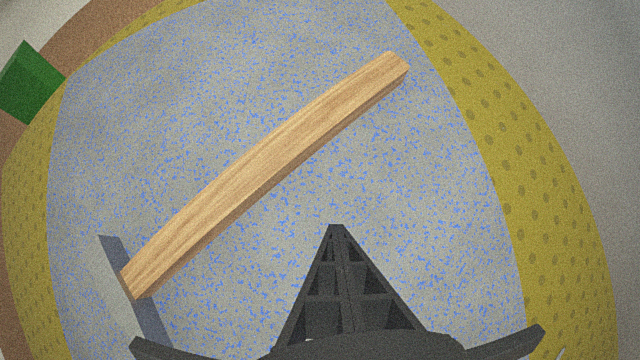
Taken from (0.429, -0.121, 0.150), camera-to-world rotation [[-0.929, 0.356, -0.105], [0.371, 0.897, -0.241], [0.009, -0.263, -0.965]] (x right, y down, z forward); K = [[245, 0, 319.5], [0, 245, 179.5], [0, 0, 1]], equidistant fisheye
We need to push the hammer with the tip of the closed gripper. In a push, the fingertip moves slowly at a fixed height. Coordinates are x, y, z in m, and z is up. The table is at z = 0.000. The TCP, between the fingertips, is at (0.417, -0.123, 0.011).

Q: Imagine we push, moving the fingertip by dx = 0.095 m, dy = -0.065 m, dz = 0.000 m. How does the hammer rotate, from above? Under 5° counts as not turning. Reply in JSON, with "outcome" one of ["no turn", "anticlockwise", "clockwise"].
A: {"outcome": "anticlockwise"}
